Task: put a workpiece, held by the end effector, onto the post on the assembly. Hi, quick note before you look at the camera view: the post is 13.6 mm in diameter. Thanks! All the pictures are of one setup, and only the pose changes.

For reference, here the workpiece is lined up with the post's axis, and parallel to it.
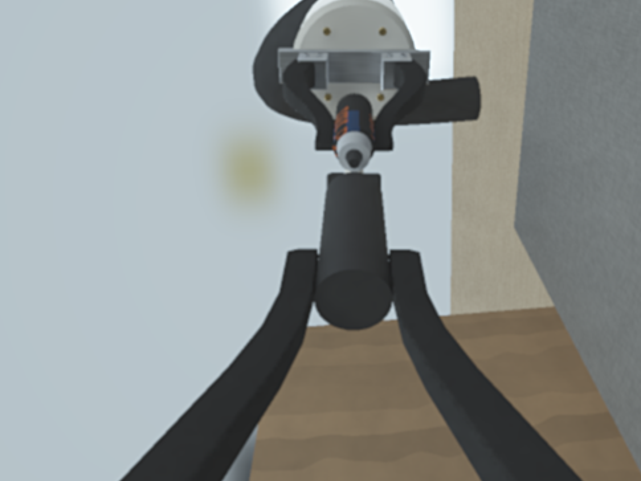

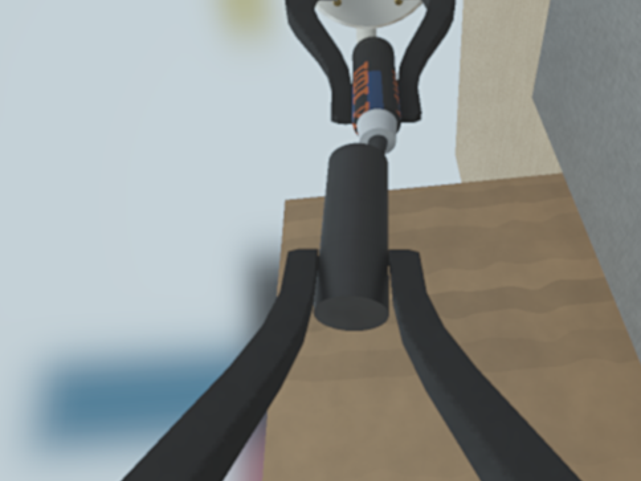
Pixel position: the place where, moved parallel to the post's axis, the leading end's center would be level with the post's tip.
[358, 149]
